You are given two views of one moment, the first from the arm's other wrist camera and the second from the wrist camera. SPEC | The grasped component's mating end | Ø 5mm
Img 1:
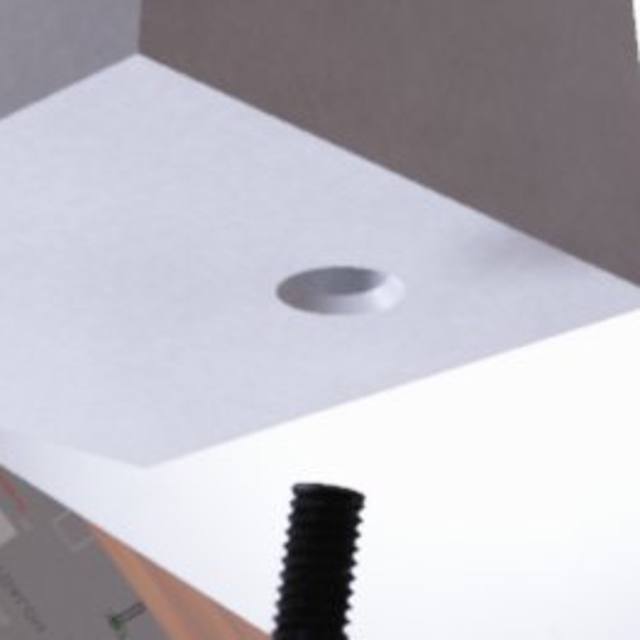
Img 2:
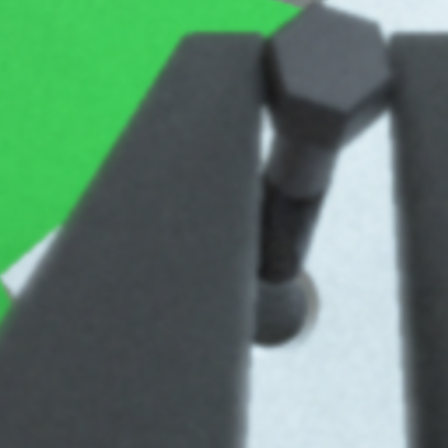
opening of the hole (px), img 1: (339,291)
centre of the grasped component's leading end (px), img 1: (329,489)
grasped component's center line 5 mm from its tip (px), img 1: (317,578)
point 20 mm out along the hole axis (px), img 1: (341,624)
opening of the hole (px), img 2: (268,304)
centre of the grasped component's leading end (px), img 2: (273,256)
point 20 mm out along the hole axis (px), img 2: (261,219)
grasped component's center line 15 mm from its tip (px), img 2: (300,164)
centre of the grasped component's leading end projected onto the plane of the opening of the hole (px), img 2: (276,306)
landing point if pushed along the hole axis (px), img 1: (329,290)
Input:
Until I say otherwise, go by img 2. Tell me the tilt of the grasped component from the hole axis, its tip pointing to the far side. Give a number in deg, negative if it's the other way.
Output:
-5
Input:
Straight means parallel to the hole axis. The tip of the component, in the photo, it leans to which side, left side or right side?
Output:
left
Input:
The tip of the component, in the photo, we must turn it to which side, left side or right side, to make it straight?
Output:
right
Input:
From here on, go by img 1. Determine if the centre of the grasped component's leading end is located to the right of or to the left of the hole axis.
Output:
left
